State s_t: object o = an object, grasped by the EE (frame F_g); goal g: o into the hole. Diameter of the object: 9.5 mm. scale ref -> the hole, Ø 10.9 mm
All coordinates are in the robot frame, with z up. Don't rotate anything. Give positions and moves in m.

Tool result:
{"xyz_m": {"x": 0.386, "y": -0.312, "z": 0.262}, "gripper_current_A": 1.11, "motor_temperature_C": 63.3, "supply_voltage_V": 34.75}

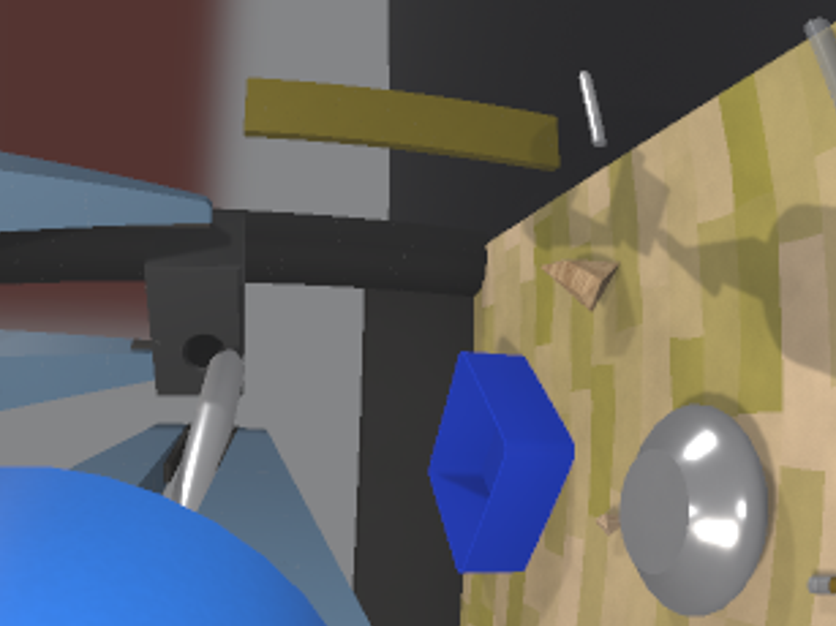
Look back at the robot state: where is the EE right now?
{"x": 0.386, "y": -0.312, "z": 0.262}
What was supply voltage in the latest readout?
34.75 V
